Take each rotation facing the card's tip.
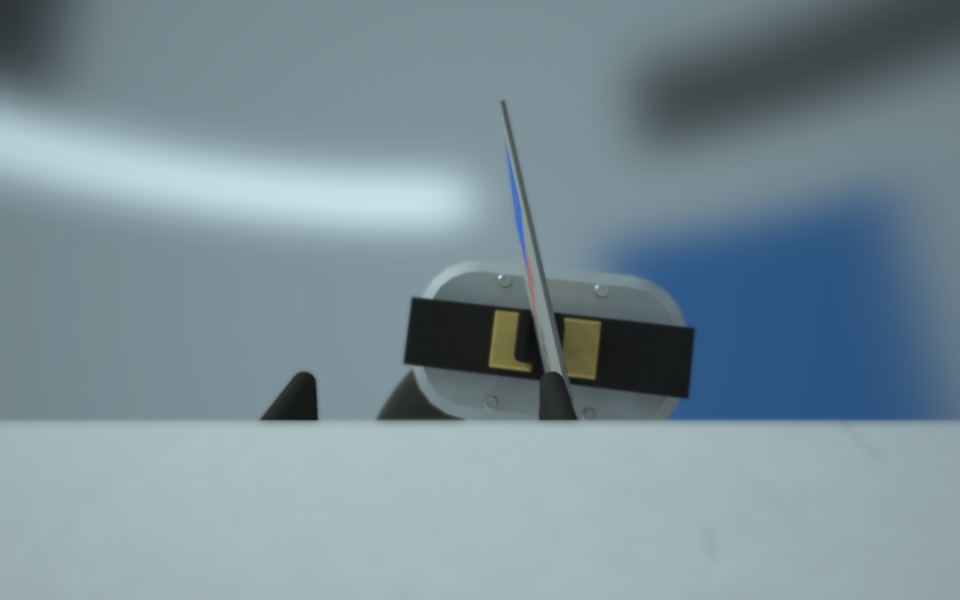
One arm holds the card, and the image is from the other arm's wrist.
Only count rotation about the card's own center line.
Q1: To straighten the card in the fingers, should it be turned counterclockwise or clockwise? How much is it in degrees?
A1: Clockwise, 18.8°
